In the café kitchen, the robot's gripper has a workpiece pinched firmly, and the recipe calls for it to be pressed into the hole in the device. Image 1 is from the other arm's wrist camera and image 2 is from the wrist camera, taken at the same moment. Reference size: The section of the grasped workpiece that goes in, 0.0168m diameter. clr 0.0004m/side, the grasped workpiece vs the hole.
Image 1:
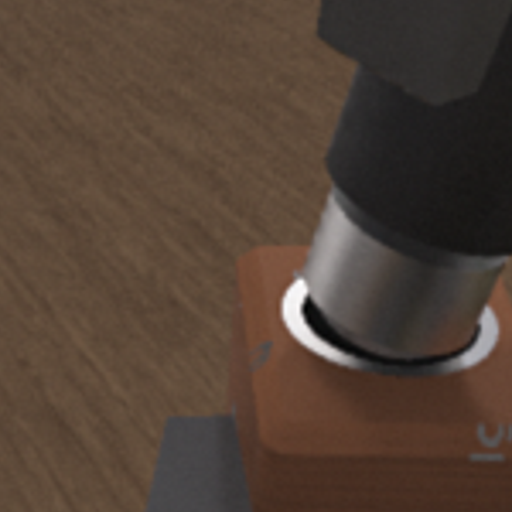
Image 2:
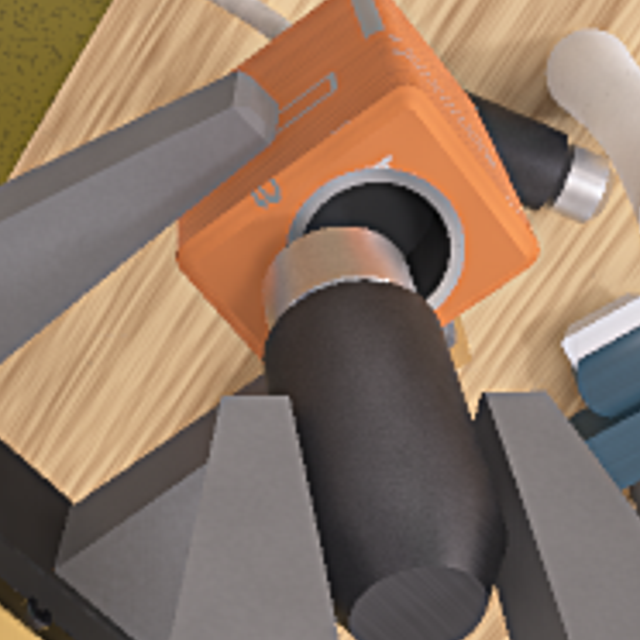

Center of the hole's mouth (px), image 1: (390, 316)
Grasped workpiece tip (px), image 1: (380, 319)
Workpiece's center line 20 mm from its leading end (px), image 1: (455, 133)
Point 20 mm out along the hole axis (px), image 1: (414, 126)
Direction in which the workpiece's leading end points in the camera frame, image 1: [-0.21, 0.74, 0.64]
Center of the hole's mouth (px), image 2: (375, 252)
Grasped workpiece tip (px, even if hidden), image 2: (332, 273)
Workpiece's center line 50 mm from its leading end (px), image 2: (418, 609)
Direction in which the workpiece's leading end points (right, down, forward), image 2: [-0.01, -0.70, 0.72]
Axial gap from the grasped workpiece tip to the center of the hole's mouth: 2.7 mm
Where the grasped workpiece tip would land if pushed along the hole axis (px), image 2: (330, 263)
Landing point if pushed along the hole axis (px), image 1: (377, 344)
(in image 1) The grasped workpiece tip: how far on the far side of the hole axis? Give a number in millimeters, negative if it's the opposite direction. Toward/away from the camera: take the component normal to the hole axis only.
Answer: -5.3
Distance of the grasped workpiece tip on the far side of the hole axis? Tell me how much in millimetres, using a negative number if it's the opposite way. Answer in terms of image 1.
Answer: -5.3
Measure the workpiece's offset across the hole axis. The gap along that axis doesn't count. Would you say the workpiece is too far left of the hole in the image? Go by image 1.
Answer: Yes
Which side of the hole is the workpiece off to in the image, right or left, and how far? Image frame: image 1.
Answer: Left, 1.0 mm
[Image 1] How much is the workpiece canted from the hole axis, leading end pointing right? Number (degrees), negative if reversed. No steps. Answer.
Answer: -13
